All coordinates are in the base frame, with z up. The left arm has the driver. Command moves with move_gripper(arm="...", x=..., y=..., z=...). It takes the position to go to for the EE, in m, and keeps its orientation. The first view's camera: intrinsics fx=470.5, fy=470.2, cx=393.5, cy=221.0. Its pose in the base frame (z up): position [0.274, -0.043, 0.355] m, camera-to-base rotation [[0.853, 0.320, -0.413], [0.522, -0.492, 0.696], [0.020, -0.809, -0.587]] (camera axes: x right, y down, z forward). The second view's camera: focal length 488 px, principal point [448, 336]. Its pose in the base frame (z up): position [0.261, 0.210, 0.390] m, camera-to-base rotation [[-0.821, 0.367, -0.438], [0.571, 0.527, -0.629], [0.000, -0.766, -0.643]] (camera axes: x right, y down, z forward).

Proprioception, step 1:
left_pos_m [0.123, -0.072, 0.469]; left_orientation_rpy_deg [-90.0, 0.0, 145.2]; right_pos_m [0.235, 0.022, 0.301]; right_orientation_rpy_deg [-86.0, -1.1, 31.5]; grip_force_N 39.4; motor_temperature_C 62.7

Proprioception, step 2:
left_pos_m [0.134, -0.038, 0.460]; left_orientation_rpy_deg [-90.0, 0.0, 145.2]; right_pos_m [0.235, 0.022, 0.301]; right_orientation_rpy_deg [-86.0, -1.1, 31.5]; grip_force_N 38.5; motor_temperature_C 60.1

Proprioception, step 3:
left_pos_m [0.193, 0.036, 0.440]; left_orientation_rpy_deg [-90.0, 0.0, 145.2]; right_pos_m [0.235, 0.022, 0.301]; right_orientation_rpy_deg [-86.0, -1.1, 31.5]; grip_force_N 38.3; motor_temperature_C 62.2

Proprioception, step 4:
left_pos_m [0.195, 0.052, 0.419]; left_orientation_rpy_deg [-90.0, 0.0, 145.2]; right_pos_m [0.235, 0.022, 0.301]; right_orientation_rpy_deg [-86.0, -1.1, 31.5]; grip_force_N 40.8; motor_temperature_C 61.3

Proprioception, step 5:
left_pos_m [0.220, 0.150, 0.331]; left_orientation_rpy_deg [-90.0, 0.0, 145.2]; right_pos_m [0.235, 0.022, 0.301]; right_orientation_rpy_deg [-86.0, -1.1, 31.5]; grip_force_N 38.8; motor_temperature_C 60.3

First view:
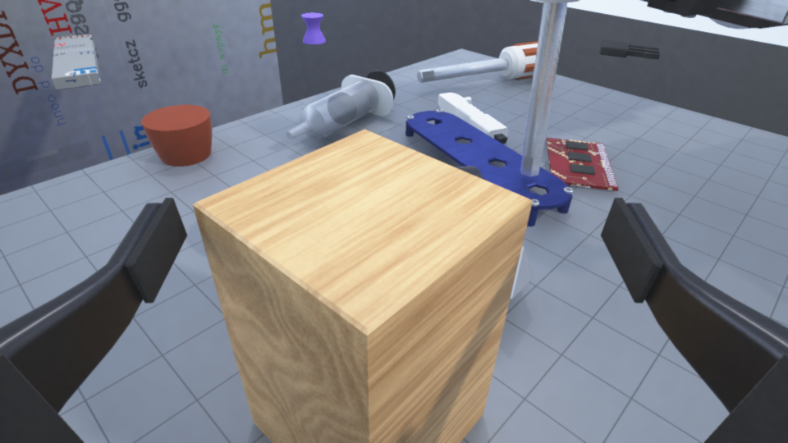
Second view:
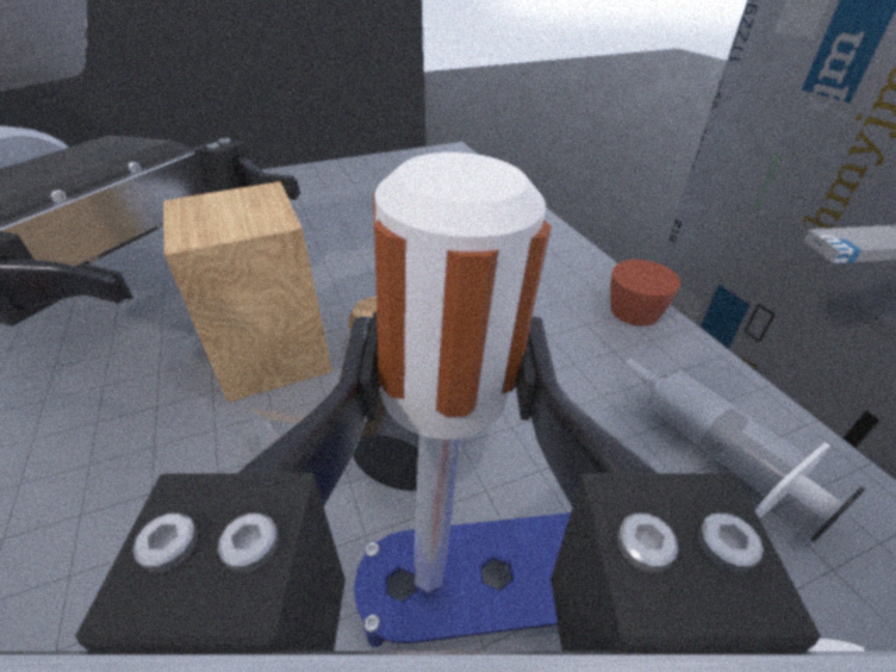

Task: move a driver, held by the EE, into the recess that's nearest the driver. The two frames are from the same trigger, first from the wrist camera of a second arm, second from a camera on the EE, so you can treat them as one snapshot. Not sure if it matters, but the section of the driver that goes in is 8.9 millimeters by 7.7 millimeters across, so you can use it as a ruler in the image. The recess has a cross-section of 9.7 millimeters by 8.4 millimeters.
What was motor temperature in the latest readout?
60.3 C
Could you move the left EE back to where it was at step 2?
move_gripper(arm="left", x=0.134, y=-0.038, z=0.460)
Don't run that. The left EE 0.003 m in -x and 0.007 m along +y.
move_gripper(arm="left", x=0.217, y=0.157, z=0.331)
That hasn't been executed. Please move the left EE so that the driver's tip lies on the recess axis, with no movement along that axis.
move_gripper(arm="left", x=0.227, y=0.145, z=0.331)
